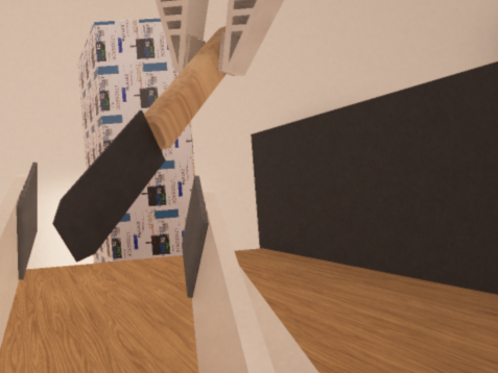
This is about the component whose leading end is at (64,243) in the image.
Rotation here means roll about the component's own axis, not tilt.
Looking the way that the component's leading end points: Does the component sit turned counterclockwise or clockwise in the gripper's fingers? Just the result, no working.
clockwise
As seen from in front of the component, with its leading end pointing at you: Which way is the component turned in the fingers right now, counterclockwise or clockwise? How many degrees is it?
14° counterclockwise
